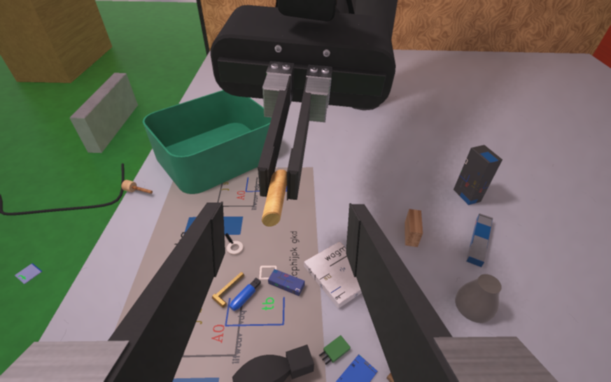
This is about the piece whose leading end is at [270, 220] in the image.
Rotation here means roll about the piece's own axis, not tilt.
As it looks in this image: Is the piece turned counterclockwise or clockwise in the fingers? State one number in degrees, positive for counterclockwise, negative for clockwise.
-24.8

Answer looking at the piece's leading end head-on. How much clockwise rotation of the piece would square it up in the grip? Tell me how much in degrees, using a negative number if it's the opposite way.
-24.8
